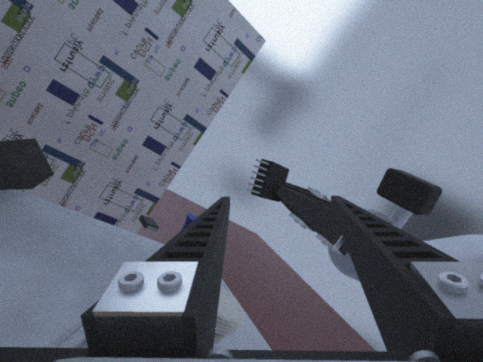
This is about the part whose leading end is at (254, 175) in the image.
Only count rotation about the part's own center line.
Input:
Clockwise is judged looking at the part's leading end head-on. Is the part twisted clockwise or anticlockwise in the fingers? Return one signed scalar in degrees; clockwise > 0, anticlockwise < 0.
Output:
-16
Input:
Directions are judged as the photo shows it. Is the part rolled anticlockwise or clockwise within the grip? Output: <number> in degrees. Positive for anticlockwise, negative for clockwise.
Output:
16
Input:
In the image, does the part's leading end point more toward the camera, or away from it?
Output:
Toward
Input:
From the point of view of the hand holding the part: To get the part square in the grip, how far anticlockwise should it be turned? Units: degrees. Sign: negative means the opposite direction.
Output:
16
